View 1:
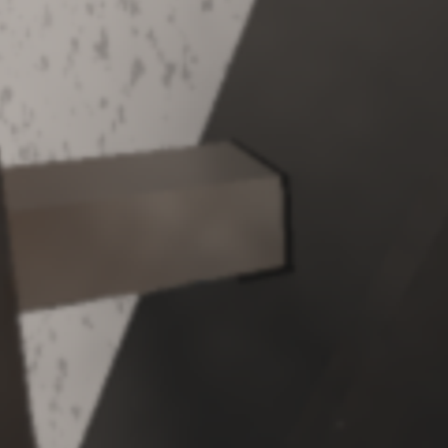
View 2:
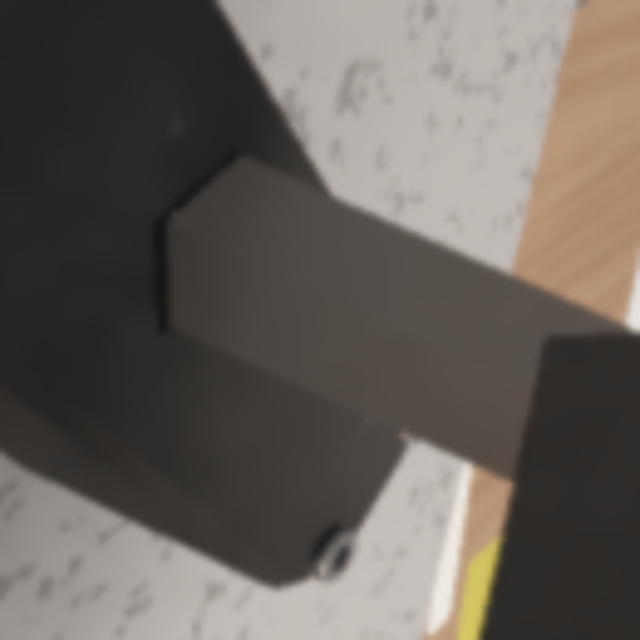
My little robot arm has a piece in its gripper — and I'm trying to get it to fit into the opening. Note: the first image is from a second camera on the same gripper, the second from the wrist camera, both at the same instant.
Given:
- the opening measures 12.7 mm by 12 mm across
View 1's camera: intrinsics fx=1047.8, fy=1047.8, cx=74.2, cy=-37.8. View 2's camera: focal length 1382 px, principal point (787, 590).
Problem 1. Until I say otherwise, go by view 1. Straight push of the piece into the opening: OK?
Yes. It's lined up and straight, so guide it straight in.
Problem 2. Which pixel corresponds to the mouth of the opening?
(250, 213)
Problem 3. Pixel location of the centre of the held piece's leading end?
(247, 211)
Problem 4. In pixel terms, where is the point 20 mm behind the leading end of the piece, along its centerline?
(39, 242)
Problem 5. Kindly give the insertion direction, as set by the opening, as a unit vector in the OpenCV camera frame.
[0.88, -0.01, 0.47]
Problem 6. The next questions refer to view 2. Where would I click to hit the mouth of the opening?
(214, 249)
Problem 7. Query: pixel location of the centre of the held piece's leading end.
(219, 247)
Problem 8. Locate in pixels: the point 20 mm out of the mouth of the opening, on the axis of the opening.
(486, 373)
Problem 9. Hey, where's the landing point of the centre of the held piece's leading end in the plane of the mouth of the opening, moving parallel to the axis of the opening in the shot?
(217, 246)
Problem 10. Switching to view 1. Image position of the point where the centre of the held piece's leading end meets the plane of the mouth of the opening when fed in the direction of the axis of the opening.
(248, 211)
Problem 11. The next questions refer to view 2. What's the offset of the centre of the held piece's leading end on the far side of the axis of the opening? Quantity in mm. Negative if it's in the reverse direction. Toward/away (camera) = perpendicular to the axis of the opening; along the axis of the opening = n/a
0.1
